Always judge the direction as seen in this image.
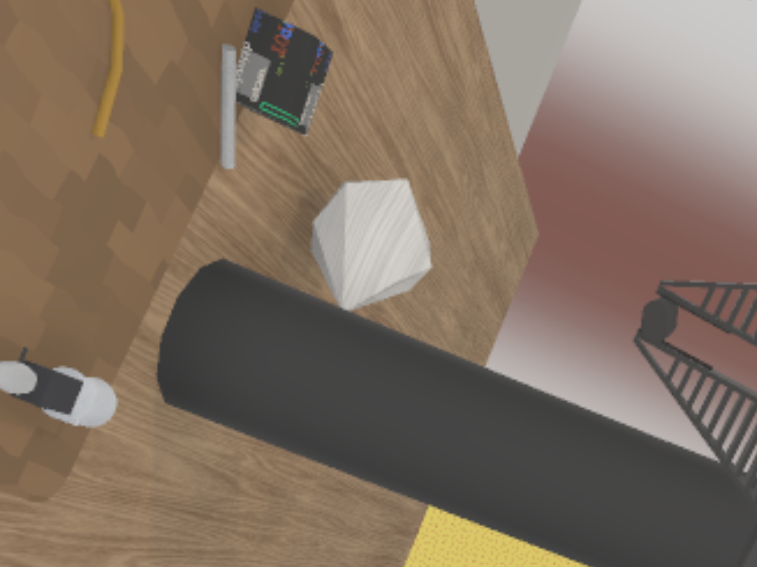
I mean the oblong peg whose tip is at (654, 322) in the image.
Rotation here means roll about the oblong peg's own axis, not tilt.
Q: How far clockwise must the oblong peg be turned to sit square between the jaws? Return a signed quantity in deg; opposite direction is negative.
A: 19.1
